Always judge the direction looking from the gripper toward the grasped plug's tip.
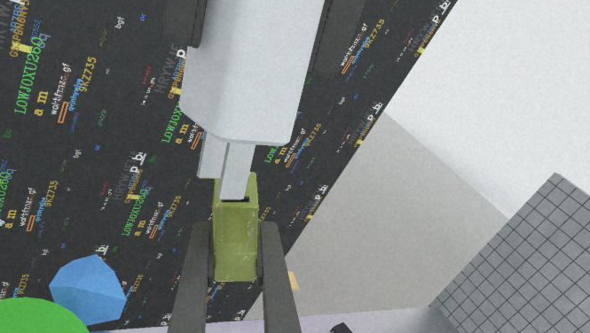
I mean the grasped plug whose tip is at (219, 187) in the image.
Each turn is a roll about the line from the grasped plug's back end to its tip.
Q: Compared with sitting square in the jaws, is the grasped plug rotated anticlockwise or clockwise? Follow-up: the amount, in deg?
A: anticlockwise, 25°
